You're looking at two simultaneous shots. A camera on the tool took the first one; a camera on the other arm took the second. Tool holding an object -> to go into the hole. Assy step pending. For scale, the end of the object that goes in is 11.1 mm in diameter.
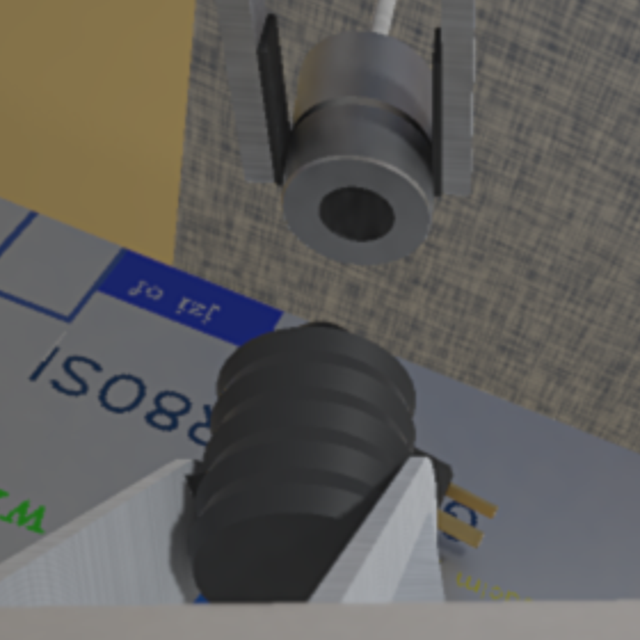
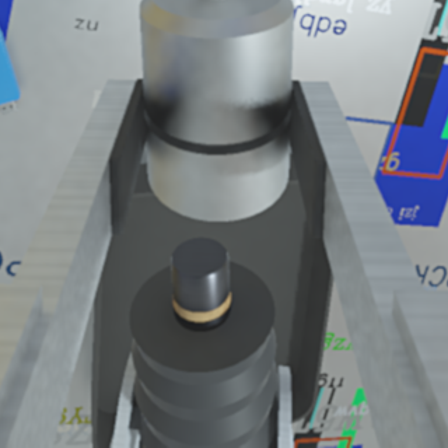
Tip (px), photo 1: (323, 347)
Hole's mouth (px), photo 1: (357, 215)
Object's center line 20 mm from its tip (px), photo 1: (313, 443)
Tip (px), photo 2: (199, 255)
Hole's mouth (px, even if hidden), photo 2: (218, 169)
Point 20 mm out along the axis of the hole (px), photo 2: (218, 261)
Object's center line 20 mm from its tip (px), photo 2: (204, 348)
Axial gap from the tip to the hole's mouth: 23.7 mm
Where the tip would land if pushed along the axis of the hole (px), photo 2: (197, 151)
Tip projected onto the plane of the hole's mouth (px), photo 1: (335, 234)
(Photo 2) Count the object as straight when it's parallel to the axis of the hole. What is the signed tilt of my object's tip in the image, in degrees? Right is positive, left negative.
-2°
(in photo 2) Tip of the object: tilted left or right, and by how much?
Left by 2°
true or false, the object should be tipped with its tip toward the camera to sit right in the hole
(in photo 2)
true
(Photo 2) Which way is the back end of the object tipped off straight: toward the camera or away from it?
The back end is tipped toward the camera.
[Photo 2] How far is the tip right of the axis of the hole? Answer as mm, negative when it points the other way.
-3.6
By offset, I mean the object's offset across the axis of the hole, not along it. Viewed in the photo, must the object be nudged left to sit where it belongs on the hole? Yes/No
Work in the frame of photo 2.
No
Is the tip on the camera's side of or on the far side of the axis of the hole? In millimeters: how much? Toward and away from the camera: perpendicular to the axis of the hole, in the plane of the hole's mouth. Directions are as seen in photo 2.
4.8 mm to the far side
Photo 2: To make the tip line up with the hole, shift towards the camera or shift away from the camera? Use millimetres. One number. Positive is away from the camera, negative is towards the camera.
-4.8
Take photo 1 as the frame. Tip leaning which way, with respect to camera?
Away from the camera.
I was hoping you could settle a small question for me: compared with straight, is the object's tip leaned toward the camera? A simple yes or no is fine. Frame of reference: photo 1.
No
